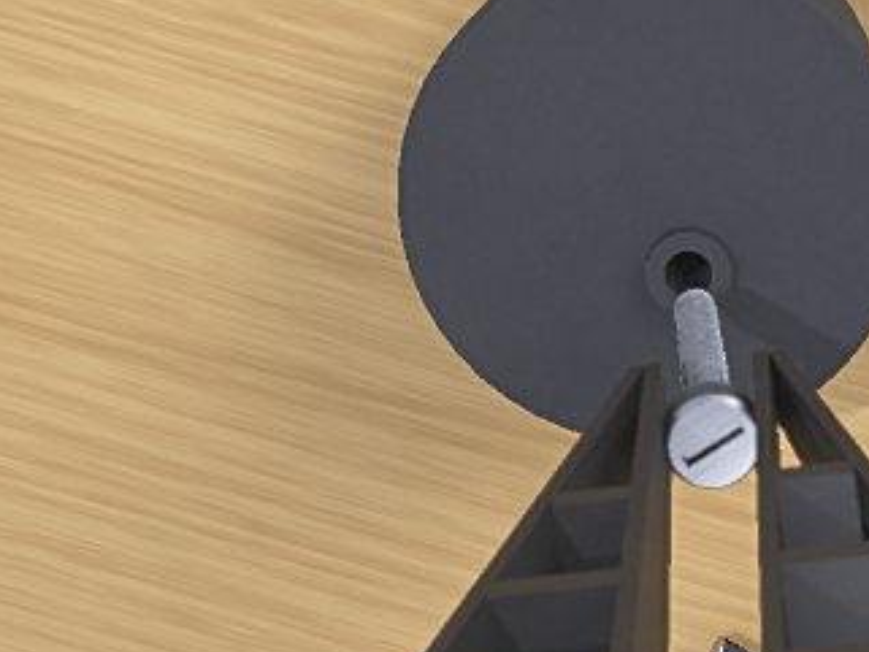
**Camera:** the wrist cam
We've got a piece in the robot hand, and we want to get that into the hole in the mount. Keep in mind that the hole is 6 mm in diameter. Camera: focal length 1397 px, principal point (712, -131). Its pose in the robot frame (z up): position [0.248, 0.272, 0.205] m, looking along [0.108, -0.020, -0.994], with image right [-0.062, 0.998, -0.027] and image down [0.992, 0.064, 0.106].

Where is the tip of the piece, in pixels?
(695, 308)
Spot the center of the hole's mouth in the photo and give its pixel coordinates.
(688, 274)
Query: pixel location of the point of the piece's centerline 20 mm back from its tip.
(705, 385)
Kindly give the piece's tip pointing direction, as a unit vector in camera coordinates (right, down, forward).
[-0.07, -0.09, 0.99]
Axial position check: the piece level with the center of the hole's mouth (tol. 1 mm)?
no
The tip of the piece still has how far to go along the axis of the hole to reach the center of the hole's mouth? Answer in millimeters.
7.9 mm
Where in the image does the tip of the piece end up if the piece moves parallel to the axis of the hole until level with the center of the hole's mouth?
(697, 281)
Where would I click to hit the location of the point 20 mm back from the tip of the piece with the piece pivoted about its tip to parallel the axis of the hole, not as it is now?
(687, 388)
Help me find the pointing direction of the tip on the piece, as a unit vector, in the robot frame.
[0.02, -0.09, -1.00]
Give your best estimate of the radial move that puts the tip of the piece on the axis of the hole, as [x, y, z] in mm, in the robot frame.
[-0.8, -1.2, 0.0]
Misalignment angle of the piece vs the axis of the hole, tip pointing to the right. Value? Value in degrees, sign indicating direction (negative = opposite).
-5
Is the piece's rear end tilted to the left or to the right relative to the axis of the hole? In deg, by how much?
5 deg right
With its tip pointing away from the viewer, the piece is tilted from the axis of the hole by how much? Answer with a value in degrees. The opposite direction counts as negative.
1
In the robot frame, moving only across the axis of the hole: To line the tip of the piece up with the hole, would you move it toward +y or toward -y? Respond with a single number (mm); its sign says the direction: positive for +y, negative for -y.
-1.2
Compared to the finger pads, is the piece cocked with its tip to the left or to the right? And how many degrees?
5 deg left
